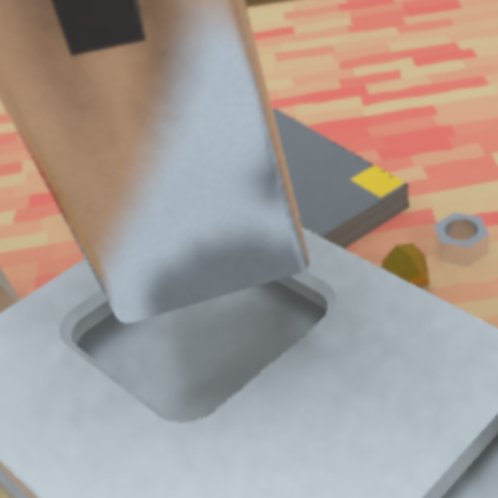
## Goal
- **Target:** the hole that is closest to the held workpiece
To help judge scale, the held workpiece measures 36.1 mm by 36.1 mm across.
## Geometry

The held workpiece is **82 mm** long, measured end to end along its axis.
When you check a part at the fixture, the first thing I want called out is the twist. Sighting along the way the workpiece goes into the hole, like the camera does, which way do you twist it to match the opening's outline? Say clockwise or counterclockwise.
counterclockwise
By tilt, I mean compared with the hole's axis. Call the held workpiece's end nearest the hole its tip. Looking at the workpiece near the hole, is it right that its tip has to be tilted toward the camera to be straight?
Yes
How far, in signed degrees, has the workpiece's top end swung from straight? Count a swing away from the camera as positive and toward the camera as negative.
-8°
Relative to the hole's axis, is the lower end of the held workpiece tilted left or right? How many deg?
Right, 5 deg
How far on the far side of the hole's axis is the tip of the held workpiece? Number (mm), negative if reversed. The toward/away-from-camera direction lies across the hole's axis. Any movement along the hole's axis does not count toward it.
-6.3
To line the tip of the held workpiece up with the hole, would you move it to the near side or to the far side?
Far side
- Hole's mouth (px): (198, 312)
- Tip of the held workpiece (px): (201, 228)
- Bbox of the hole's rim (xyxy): [57, 224, 338, 424]
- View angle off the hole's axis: 48 deg
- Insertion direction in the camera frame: [0.07, 0.79, 0.61]
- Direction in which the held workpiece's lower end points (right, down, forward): [0.12, 0.68, 0.73]
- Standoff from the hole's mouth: 26.7 mm
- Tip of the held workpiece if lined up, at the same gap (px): (173, 215)
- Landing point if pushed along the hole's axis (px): (224, 326)
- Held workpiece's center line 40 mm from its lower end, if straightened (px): (158, 41)
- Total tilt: 10 deg
